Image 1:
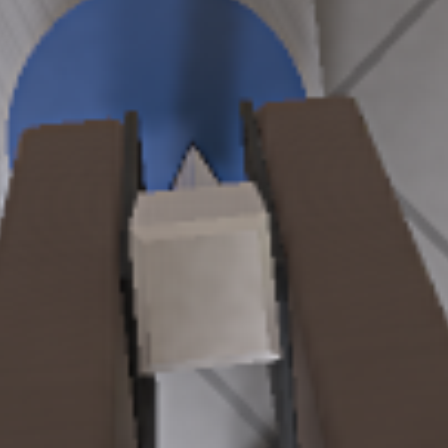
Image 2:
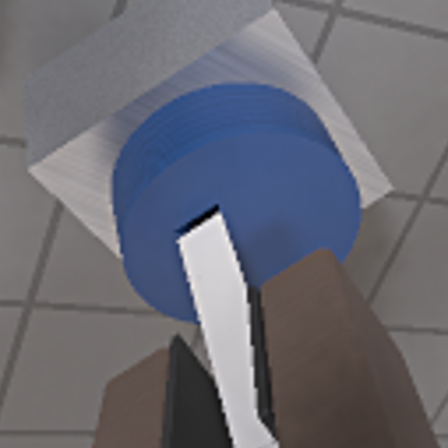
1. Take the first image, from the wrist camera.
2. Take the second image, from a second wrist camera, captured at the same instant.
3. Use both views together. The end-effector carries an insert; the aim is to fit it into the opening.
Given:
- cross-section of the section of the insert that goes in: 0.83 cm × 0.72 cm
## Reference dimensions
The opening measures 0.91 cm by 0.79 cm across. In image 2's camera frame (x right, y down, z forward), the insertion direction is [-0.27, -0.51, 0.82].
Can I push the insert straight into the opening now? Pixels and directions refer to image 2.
Yes. It's lined up and straight, so push it straight in.
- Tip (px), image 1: [195, 181]
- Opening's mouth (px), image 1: [195, 177]
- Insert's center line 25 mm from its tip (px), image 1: [198, 212]
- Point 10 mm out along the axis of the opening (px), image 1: [196, 188]
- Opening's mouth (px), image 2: [204, 226]
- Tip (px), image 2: [206, 234]
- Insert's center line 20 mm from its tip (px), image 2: [234, 323]
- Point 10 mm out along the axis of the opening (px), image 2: [217, 267]
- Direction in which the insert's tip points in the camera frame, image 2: [-0.27, -0.51, 0.82]
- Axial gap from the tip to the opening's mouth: 2.2 mm
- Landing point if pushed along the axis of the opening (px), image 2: [204, 226]
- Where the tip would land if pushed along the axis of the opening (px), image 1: [195, 178]
